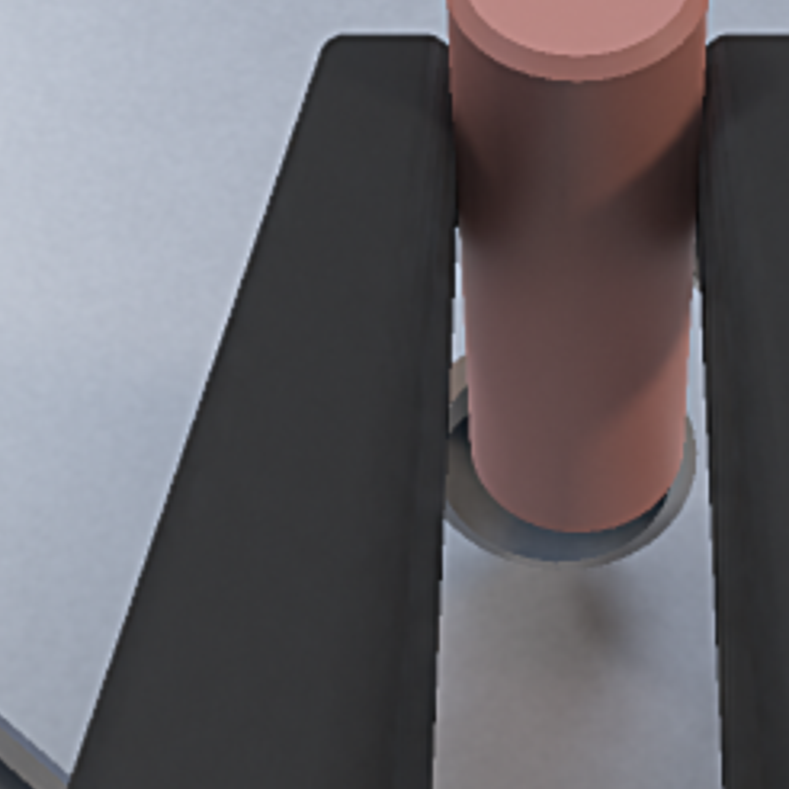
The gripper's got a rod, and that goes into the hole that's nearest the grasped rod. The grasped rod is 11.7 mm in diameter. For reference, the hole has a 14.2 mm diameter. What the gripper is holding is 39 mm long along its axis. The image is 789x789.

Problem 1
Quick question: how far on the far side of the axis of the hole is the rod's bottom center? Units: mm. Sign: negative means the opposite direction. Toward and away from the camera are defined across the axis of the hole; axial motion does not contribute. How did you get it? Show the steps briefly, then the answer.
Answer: Bottom at (577, 447), hole at (556, 446)
Gap along the axis ≈ 8.5 mm
Pushed straight in, it lands at (563, 526)
Its miss has a component of 78.1 px toward the camera
Scale that way ≈ 14.72 px/mm
Offset = 78.1 / 14.72 = 5.3 mm
So: -5.3
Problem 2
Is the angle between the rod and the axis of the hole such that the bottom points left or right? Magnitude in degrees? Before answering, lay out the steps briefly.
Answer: Bottom at (577, 447)
30 mm back along its center line: (577, 102)
If it were straight, that would be at (637, 104)
The difference has a component of 59.2 px left
At about 21.45 px/mm, that's 59.2 / 21.45 = 2.8 mm
Its tail end leans asin(2.8 / 30) = 5° that way, so its bottom points right
So: right, 5 deg
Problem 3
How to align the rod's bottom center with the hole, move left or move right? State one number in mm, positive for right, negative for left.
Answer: -1.2
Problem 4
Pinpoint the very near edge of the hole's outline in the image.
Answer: (538, 549)
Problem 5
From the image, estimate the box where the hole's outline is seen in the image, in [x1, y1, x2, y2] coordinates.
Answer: [436, 346, 675, 550]
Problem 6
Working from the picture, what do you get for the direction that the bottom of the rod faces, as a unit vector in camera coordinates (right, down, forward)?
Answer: [0.00, 0.61, 0.80]
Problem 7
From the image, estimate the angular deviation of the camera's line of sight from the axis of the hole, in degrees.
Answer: 33 deg
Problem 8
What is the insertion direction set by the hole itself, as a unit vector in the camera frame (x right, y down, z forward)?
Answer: [-0.09, 0.60, 0.79]
